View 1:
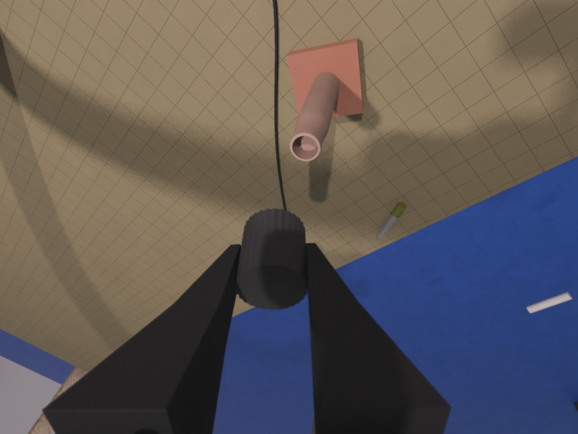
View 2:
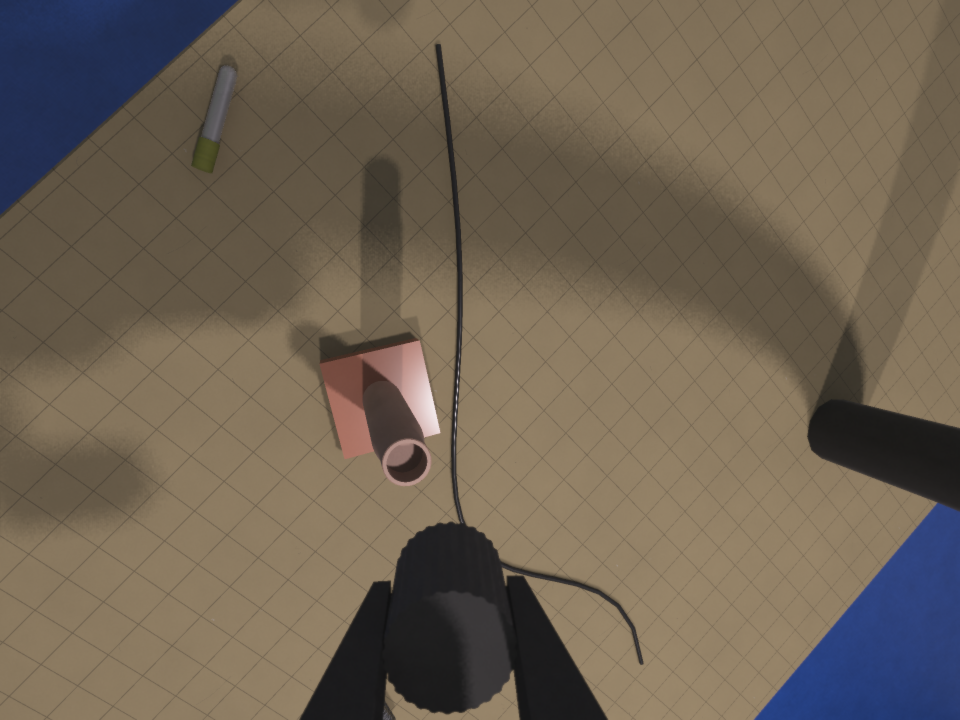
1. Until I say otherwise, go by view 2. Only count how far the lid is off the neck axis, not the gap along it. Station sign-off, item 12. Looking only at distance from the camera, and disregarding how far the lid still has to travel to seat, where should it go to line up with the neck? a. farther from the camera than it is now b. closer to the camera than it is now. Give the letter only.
b
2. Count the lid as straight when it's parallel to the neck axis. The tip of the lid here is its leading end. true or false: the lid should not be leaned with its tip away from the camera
true
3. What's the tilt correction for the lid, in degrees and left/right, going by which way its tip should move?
11° left
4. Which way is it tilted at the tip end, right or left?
right
